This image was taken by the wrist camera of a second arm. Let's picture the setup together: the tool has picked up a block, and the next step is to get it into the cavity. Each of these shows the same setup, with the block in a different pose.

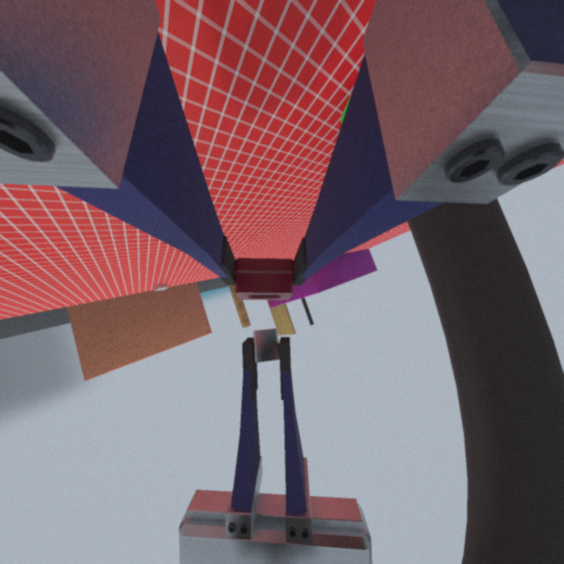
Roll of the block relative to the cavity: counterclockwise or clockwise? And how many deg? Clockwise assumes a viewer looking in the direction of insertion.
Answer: Counterclockwise, 1 degree
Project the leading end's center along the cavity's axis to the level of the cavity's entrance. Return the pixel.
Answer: [265, 301]

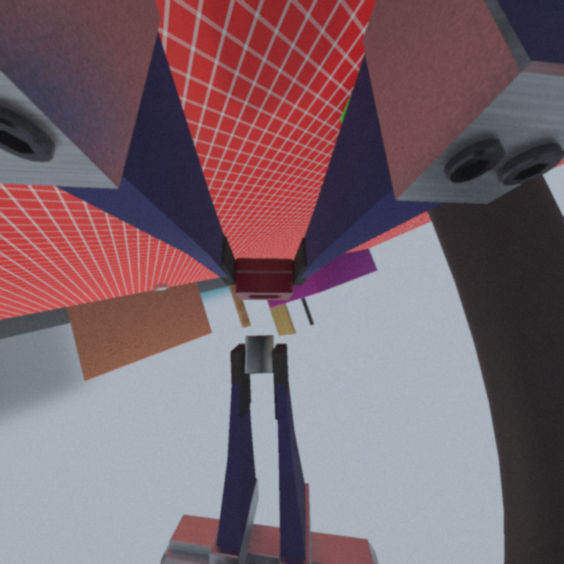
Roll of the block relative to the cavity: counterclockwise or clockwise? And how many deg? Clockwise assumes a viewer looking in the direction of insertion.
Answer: Clockwise, 1 degree
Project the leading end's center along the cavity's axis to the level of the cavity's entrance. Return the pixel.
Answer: [260, 296]

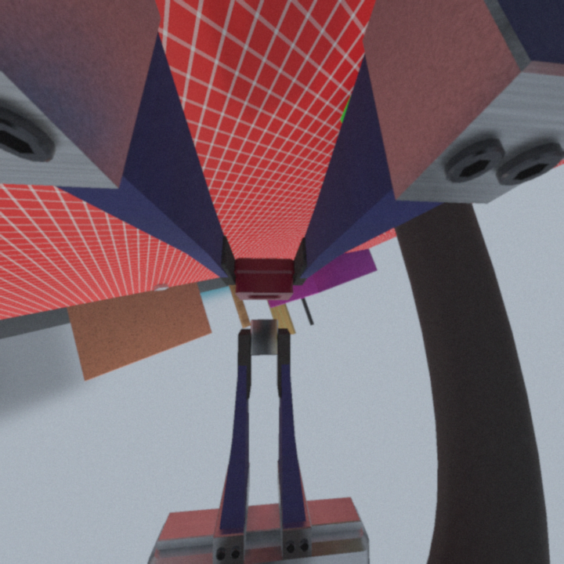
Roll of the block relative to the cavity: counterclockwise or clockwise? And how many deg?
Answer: 0 degrees
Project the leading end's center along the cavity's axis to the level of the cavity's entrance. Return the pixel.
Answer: [264, 296]
